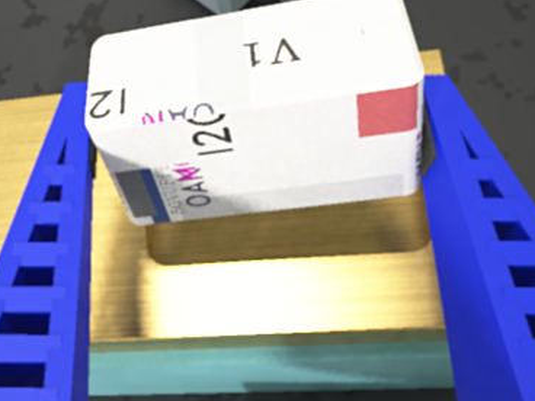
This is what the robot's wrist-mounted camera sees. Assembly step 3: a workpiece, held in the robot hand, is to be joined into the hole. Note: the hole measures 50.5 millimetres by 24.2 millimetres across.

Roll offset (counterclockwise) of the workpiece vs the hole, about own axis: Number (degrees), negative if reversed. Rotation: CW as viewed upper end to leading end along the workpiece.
1

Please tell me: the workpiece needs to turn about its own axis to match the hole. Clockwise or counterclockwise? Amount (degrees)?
1° clockwise

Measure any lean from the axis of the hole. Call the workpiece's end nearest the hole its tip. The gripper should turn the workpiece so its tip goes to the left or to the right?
So the tip goes to the left.

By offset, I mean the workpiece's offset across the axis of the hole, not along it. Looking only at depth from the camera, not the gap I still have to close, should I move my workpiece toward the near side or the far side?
Toward the near side.

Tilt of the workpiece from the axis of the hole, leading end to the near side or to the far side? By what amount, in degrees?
15° to the near side

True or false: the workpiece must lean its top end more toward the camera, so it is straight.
True
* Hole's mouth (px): (279, 195)
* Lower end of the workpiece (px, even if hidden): (263, 164)
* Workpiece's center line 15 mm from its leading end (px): (251, 106)
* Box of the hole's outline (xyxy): [143, 122, 438, 268]
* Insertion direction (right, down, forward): [0.25, 0.41, 0.88]
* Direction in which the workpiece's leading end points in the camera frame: [0.29, 0.63, 0.72]
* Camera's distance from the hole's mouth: 14.4 cm
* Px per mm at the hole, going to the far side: 5.1

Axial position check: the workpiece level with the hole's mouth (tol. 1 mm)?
No
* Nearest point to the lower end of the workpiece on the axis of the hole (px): (276, 167)
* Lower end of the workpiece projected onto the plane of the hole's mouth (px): (267, 192)
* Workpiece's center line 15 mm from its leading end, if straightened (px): (258, 127)
